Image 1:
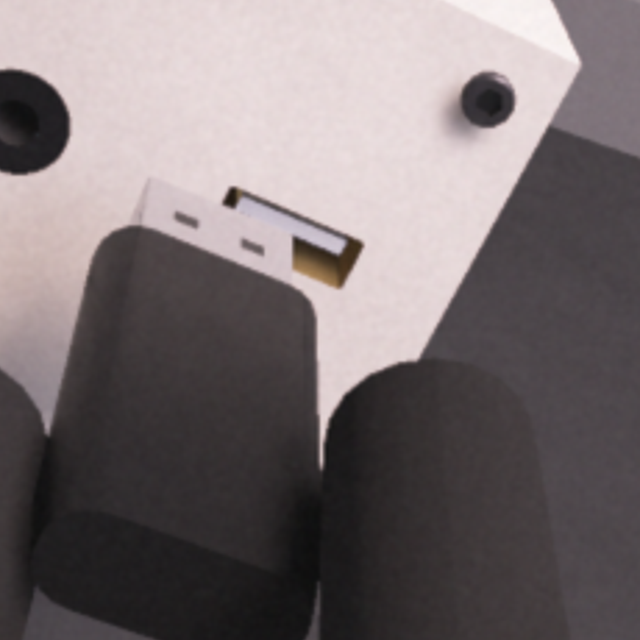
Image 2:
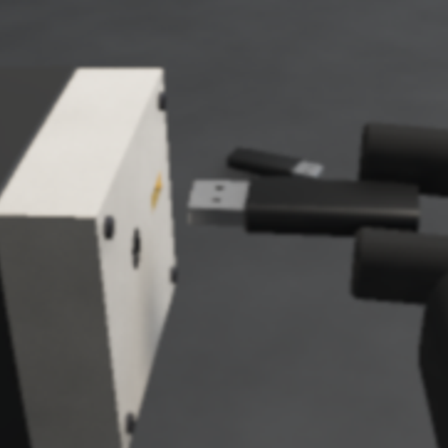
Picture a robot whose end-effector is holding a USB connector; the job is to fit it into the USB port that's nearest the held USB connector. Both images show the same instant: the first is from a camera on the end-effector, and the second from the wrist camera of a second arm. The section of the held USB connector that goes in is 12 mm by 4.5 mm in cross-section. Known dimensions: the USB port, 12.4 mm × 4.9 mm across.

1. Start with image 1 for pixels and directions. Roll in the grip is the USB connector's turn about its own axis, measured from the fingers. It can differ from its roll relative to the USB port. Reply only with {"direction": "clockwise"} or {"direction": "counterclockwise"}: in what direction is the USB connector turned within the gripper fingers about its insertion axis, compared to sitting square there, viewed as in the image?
{"direction": "clockwise"}

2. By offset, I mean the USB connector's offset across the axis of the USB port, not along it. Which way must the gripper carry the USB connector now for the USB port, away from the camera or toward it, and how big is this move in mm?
Away from the camera, 4.4 mm.

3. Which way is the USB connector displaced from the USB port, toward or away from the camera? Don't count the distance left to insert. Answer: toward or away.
toward

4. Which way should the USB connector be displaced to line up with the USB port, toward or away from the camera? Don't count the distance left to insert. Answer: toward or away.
away

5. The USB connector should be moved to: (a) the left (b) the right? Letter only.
b

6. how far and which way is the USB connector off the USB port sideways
6.1 mm left

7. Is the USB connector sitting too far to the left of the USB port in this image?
Yes
